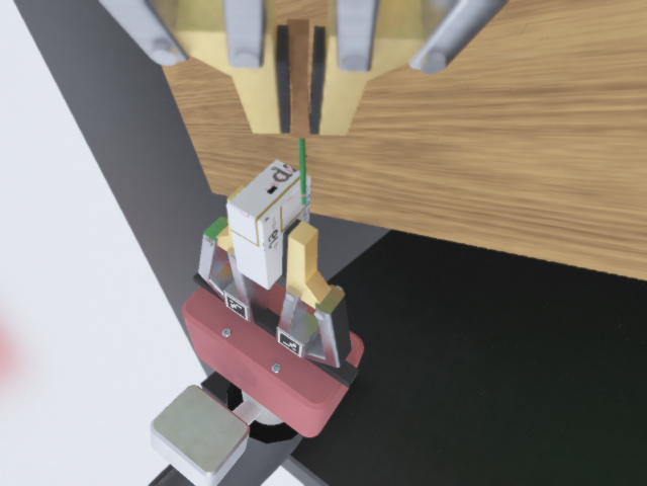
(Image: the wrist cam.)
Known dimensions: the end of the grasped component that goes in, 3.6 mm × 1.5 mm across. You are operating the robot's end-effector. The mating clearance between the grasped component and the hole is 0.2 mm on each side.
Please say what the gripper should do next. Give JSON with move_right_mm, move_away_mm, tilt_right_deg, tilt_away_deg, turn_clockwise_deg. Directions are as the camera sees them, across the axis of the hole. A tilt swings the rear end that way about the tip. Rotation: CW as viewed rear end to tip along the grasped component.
{"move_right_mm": -10.9, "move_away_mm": 14.4, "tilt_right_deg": 2, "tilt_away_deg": 6, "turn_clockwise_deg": 35}
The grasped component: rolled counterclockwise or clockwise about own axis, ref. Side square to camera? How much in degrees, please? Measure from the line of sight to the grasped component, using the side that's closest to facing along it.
Can't tell exactly from this view: somewhere between 12° clockwise and 22° counterclockwise. A closer look or another angle would help.
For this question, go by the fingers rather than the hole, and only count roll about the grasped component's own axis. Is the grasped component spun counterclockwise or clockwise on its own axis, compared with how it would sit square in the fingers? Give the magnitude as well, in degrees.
Hard to tell from this view: probably between 6° clockwise and 27° counterclockwise. I'd look again from closer, or from another side.
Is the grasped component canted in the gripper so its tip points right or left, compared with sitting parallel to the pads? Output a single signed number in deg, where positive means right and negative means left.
2
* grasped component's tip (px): x=304, y=201
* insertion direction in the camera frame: [-0.05, 0.61, 0.79]
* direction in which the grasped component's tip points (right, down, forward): [-0.01, 0.53, 0.85]
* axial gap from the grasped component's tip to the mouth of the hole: 9.4 mm
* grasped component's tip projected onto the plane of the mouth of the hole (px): x=303, y=219
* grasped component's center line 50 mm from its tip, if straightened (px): x=307, y=62
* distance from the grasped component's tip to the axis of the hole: 18.1 mm
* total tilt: 6°
